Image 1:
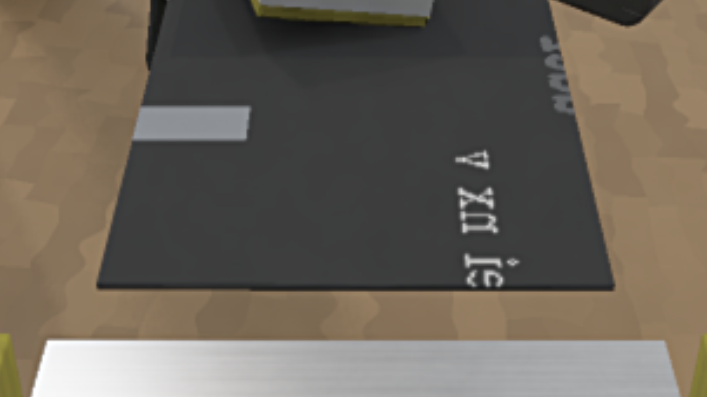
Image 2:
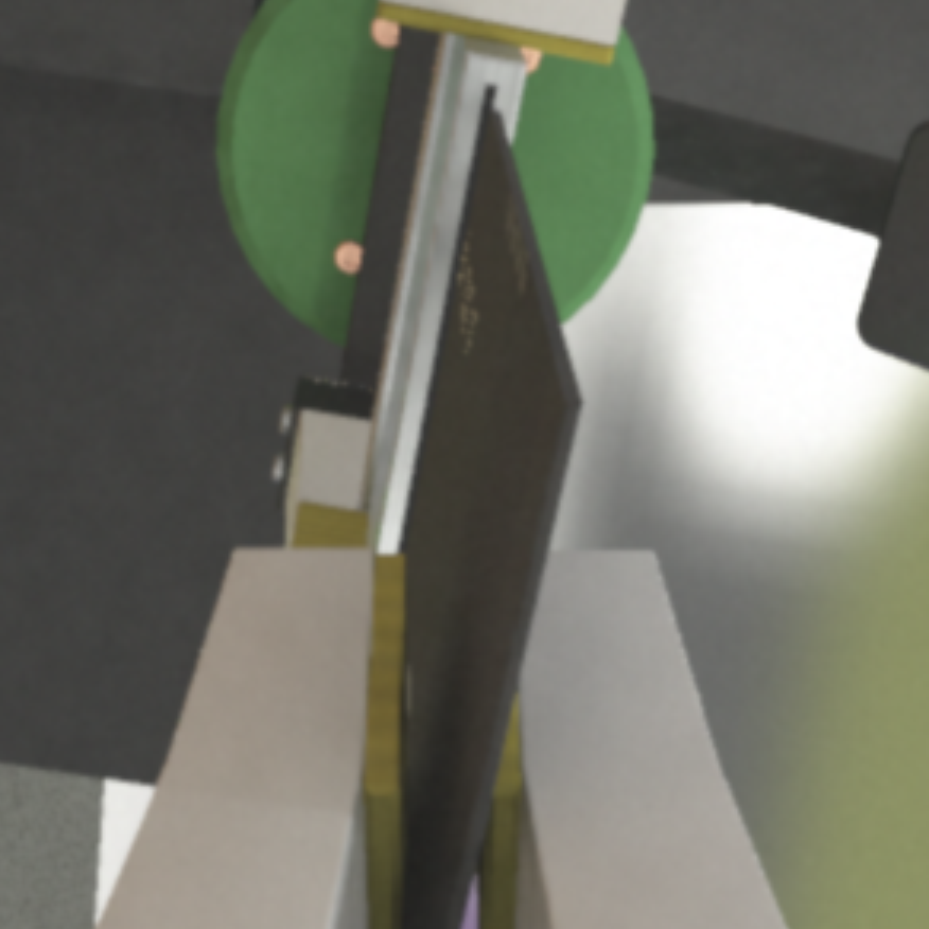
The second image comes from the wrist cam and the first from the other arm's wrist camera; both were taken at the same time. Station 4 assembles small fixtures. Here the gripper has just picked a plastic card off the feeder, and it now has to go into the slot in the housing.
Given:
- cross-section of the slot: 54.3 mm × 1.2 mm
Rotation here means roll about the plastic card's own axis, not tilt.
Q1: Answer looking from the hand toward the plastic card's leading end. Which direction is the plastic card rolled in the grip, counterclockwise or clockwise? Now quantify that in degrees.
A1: 10 deg clockwise

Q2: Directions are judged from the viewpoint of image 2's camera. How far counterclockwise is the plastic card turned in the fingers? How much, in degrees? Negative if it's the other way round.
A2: -10

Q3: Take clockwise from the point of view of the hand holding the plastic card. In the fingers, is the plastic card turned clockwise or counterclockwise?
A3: Clockwise

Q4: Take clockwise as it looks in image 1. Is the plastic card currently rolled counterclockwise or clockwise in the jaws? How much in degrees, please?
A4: 10 deg counterclockwise
